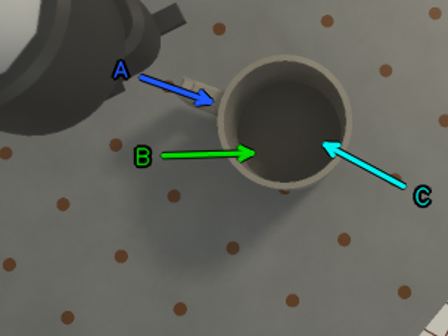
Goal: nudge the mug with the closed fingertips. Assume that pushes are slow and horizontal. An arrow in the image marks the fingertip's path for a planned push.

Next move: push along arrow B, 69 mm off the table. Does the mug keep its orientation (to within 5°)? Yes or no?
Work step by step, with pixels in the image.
The push goes from [163, 155] to [251, 153].
In the image, it goes mostly right.
The center of mass is at [278, 125]. Projected to the push's height, it's at [276, 120].
The push's line passes below the center of mass.
Pushing right, below the center of mass, turns it counterclockwise.
Answer: No
